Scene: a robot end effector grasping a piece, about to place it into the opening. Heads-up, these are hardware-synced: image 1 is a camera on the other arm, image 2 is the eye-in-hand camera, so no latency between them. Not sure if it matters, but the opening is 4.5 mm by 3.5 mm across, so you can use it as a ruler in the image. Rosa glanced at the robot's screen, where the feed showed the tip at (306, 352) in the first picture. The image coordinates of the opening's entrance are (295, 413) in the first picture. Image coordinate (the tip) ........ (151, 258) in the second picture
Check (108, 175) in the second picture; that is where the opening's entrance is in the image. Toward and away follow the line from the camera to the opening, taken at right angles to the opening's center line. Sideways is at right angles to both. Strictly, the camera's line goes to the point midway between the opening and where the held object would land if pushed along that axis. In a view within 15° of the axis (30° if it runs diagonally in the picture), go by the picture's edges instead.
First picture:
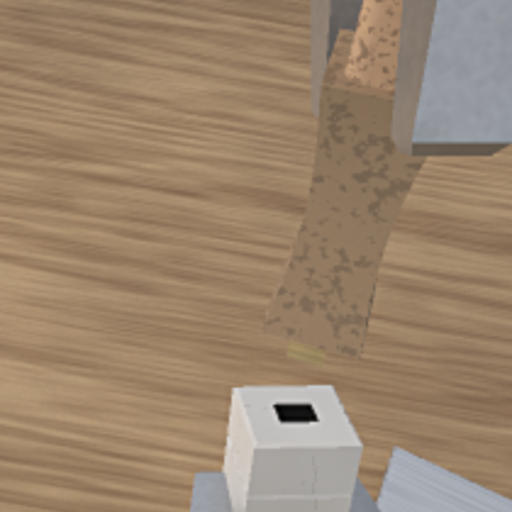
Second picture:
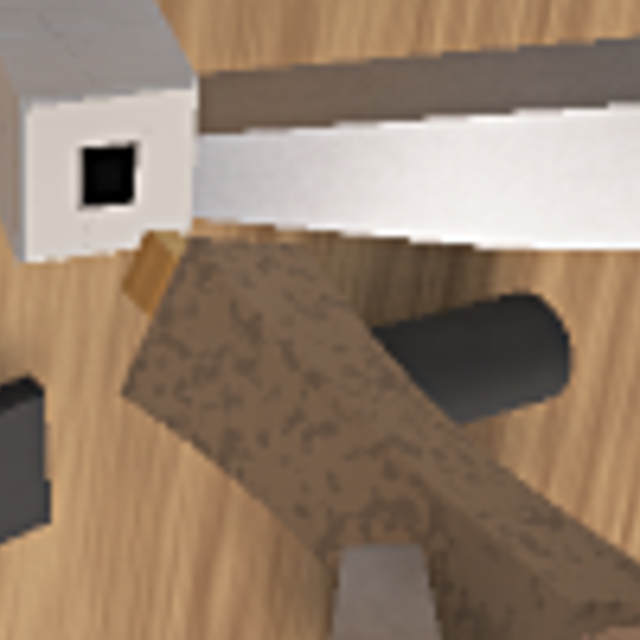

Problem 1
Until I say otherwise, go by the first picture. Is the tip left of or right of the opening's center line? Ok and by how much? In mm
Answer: Right, 0.1 mm
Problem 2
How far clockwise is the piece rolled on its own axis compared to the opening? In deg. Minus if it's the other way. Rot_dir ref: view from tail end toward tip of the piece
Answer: +24
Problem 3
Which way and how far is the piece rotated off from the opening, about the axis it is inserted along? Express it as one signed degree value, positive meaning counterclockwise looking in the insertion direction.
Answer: -24°
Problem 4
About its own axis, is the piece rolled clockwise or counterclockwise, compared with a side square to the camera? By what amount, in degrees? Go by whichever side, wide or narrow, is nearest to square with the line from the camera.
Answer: Hard to tell from this view: probably between 13° clockwise and 15° counterclockwise. A closer look or another angle would help.
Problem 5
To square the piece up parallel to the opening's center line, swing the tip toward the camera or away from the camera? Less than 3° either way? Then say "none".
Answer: Toward
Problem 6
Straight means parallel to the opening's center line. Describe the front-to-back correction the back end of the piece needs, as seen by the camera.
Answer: Leaning away from the camera
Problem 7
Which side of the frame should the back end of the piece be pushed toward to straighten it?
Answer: Left
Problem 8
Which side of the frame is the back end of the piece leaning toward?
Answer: Right
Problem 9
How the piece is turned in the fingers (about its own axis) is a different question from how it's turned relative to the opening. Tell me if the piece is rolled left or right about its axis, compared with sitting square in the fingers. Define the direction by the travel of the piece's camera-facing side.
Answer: Left
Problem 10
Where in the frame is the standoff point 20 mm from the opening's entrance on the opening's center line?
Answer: (320, 259)
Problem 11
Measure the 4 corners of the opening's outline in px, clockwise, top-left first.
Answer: (272, 404), (311, 403), (319, 422), (280, 423)
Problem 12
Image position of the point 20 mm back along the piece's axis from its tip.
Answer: (347, 219)
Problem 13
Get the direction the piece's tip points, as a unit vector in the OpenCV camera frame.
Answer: [0.01, 0.69, 0.72]
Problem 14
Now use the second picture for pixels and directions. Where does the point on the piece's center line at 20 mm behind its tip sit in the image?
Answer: (363, 468)
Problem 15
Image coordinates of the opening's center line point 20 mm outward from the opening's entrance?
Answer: (206, 384)
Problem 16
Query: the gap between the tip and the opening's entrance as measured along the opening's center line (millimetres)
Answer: 8.5 mm
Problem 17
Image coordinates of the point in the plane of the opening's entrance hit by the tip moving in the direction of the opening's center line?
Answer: (112, 175)
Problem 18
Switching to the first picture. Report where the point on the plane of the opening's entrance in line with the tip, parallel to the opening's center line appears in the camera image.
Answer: (296, 414)
